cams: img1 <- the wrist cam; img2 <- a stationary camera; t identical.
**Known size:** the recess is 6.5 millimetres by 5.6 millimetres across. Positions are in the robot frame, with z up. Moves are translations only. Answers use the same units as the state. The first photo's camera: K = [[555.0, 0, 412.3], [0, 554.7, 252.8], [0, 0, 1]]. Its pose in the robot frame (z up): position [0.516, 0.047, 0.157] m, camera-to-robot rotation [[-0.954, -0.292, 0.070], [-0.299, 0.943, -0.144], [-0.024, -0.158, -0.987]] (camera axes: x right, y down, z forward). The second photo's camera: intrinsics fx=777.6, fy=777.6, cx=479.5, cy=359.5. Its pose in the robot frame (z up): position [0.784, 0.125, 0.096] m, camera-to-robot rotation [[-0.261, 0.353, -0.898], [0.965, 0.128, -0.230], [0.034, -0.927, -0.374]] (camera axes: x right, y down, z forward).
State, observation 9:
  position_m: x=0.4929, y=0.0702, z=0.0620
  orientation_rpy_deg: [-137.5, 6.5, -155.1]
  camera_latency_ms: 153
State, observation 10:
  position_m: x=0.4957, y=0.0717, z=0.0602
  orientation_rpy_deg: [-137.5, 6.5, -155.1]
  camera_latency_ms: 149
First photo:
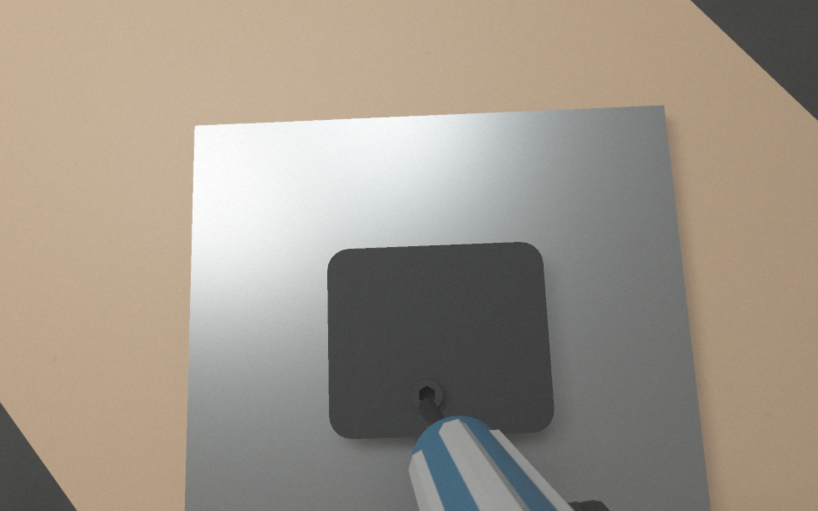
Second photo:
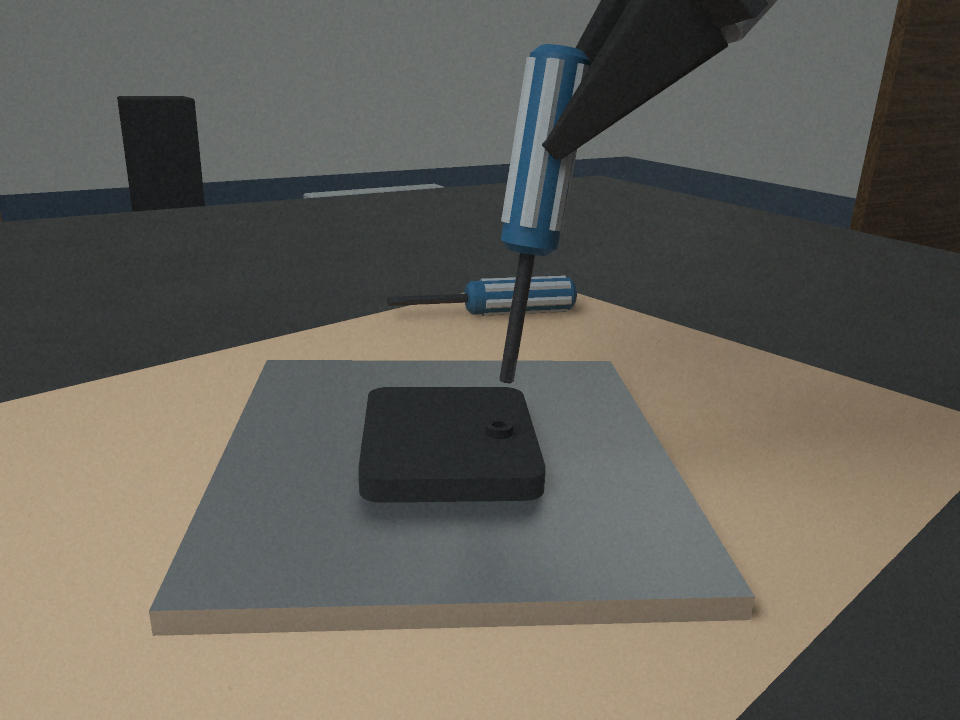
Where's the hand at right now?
x=0.4957, y=0.0717, z=0.0602

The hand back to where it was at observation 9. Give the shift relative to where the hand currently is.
x=-0.0028, y=-0.0015, z=0.0018

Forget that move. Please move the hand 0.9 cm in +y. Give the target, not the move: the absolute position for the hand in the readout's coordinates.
x=0.4957, y=0.0807, z=0.0602

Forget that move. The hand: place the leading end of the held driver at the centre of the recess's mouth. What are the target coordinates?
x=0.4962, y=0.0699, z=0.0413
